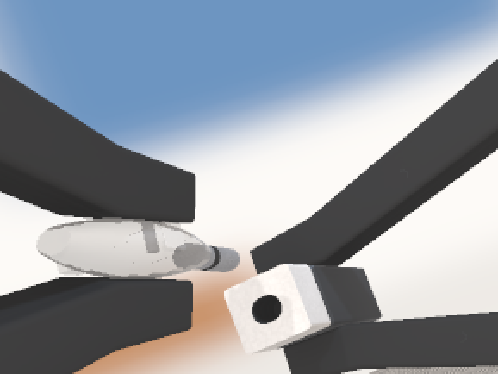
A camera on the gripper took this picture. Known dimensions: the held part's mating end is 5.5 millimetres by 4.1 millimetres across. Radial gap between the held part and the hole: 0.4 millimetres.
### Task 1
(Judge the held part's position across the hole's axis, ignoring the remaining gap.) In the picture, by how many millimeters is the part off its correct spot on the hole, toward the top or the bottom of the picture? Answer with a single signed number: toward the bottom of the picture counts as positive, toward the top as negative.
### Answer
-9.6 mm
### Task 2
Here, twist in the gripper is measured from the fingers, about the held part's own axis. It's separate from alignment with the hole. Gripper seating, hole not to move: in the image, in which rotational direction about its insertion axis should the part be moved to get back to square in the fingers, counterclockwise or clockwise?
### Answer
Clockwise
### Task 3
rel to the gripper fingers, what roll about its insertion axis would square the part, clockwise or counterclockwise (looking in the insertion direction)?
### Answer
clockwise
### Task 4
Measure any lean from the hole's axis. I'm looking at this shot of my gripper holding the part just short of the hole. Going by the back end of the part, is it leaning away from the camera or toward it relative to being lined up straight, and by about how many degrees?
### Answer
Away from the camera, 8°
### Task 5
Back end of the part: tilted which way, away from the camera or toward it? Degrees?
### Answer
Away from the camera, 8°
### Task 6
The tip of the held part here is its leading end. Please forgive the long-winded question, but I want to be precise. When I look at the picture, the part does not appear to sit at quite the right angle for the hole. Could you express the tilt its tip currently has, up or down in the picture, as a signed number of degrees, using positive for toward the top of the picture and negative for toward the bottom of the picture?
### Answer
-3°
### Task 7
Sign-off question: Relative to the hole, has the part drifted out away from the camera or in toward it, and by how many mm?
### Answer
Out away from the camera, 4.5 mm
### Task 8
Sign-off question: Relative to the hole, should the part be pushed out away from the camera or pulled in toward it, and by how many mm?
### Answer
In toward the camera, 4.5 mm
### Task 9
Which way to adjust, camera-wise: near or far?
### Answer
Near.
